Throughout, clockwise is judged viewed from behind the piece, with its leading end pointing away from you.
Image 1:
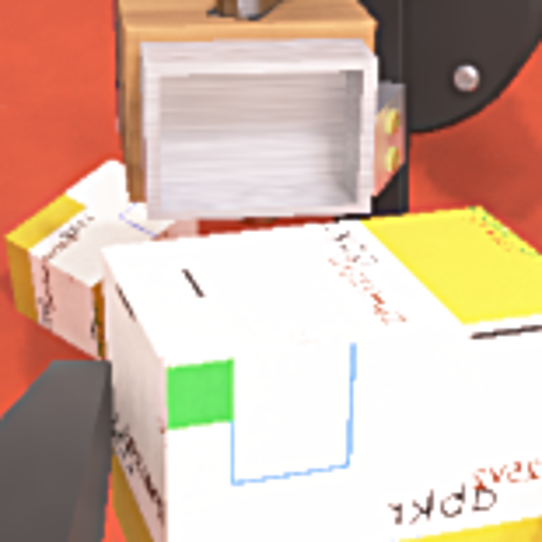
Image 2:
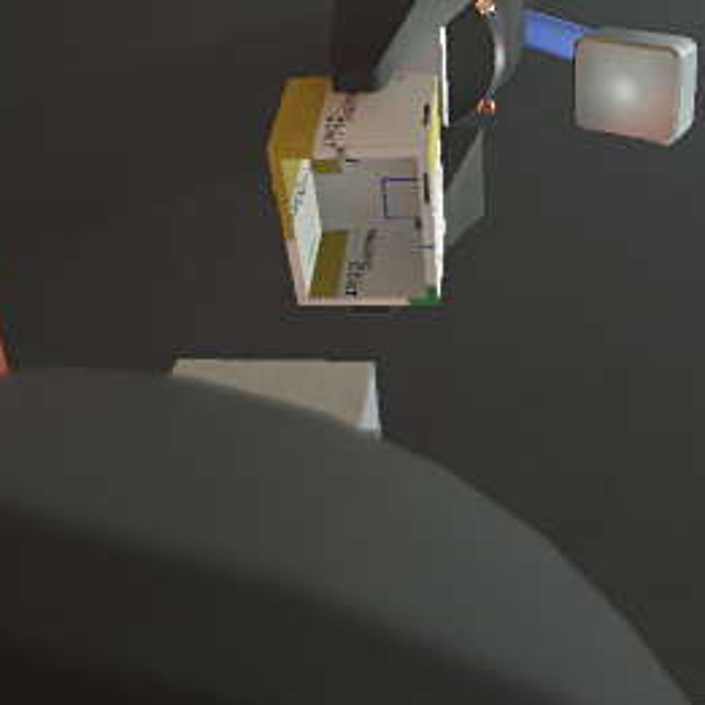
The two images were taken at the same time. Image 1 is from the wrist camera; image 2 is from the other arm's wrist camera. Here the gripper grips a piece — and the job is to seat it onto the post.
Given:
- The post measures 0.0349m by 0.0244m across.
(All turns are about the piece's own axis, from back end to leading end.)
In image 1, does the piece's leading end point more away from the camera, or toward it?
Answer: away
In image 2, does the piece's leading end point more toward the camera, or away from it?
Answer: toward
